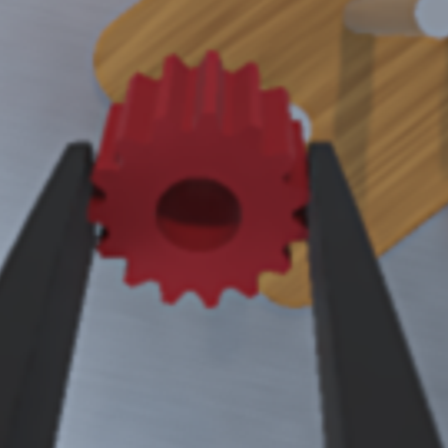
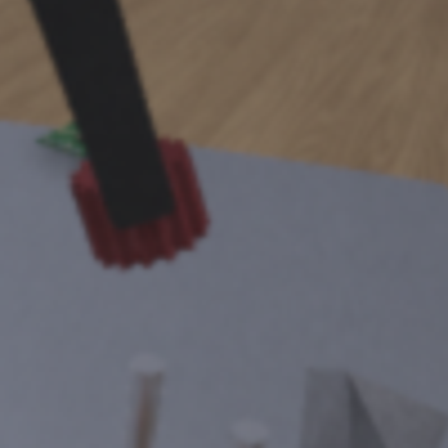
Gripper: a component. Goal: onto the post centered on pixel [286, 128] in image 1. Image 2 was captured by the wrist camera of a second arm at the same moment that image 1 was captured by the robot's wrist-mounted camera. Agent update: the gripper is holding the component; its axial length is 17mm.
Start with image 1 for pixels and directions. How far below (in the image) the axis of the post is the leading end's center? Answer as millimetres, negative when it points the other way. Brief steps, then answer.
Leading end at (203, 143), post at (286, 128)
Gap along the axis ≈ 20.7 mm
Pushed straight on, it lands at (196, 127)
Its miss has a component of 2.4 px up in the image
Scale that way ≈ 7.33 px/mm
Offset = 2.4 / 7.33 = 0.3 mm
Final answer: -0.3

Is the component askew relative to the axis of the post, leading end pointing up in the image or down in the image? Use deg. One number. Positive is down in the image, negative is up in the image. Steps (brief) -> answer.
Leading end at (203, 143)
10 mm back along its center line: (200, 184)
If it were straight, that would be at (207, 153)
The difference has a component of 32.0 px down in the image
At about 9.16 px/mm, that's 32.0 / 9.16 = 3.5 mm
Its tail end leans asin(3.5 / 10) = 20° that way, so its leading end points up in the image
Final answer: -20
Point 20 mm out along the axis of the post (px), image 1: (306, 144)
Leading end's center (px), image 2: (152, 239)
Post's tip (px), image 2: (148, 363)
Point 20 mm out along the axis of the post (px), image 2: (158, 274)
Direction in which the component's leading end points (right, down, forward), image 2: [0.30, 0.86, 0.42]
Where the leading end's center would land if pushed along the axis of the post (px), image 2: (143, 329)

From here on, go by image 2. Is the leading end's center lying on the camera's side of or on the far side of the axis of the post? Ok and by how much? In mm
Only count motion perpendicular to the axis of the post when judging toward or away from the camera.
Far side, 12.1 mm
